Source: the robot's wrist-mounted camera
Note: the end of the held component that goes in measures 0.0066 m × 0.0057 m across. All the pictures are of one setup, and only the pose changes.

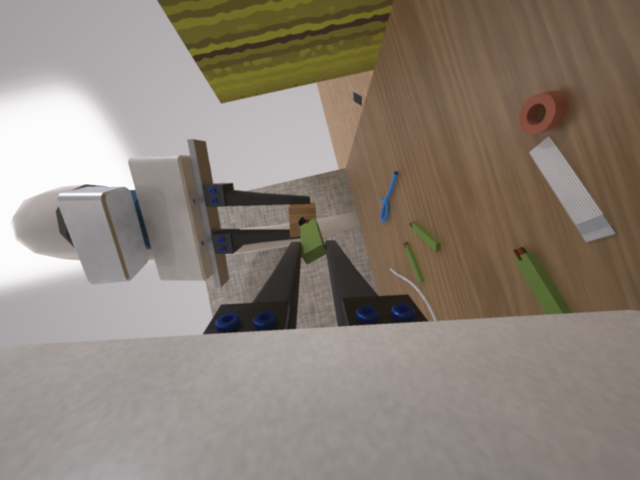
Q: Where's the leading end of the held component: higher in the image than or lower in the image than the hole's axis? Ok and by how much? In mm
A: Lower, 0.5 mm
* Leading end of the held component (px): [309, 223]
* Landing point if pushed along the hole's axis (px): [309, 223]

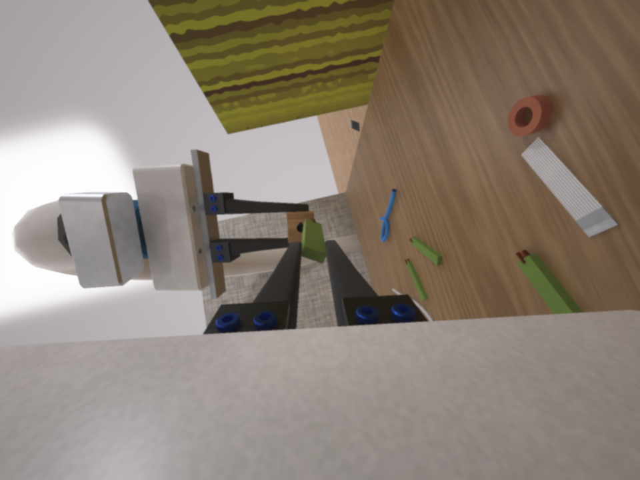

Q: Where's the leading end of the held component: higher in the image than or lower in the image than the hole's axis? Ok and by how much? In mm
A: Higher, 3.9 mm
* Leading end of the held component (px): [312, 222]
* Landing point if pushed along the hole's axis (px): [312, 222]

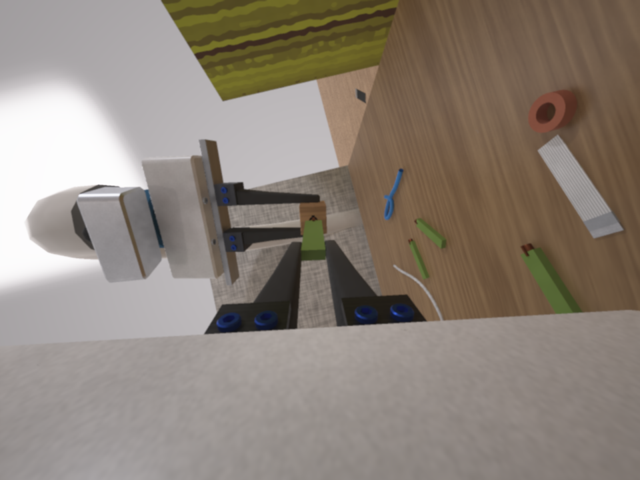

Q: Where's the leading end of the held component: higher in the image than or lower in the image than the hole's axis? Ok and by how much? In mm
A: 0.0 mm
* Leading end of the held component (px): [313, 222]
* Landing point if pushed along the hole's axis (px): [313, 220]

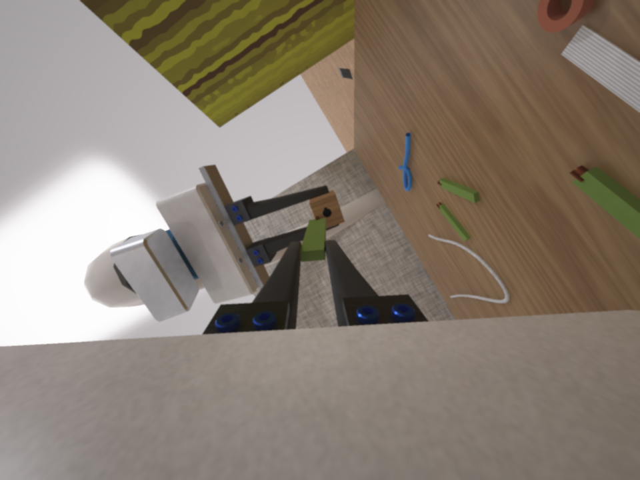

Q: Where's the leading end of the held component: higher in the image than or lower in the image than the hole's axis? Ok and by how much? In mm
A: Lower, 5.8 mm
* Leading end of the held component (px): [318, 220]
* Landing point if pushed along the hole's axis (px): [318, 220]

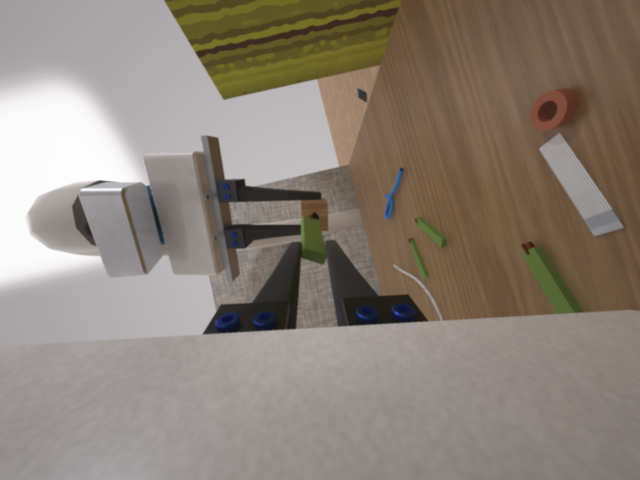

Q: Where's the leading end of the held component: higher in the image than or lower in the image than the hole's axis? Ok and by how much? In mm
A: Higher, 0.5 mm
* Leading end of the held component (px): [309, 218]
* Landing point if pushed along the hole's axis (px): [309, 217]

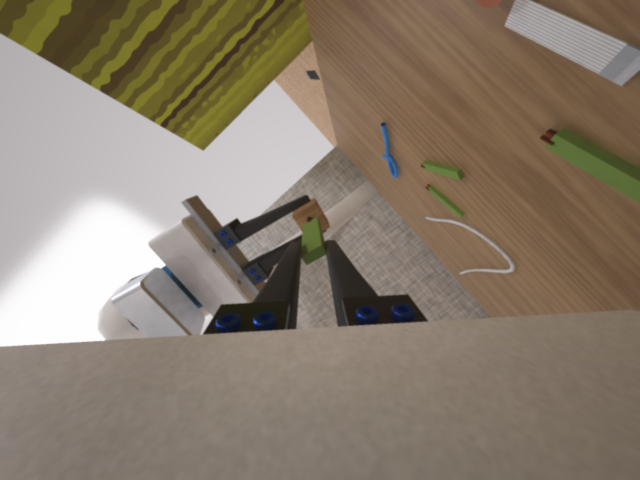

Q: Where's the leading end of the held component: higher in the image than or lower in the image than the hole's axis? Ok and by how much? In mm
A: 0.0 mm
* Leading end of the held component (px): [311, 222]
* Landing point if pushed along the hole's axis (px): [311, 221]
